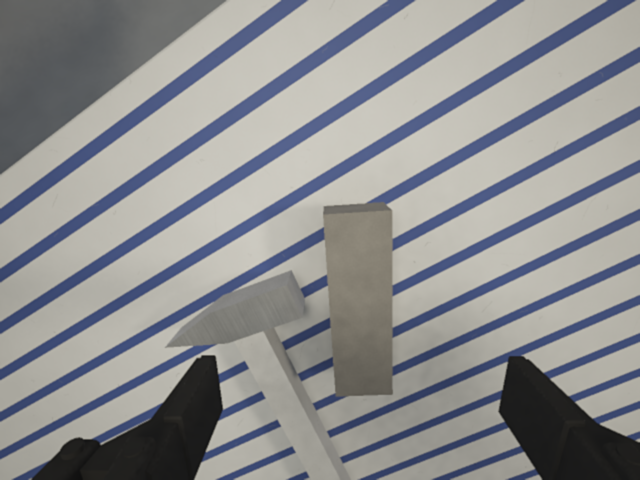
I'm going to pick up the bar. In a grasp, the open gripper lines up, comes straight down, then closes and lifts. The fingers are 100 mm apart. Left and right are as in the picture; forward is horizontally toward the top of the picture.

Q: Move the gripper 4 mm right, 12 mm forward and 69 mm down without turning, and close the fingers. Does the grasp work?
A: No

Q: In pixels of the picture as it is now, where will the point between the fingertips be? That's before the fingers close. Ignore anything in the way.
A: (355, 275)

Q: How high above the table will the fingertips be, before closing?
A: 35 mm

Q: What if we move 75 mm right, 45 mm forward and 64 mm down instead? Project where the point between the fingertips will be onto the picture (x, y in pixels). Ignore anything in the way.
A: (498, 221)

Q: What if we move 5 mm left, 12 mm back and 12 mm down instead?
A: (341, 384)

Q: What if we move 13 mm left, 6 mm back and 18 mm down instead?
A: (322, 362)

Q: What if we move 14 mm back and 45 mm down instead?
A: (349, 341)
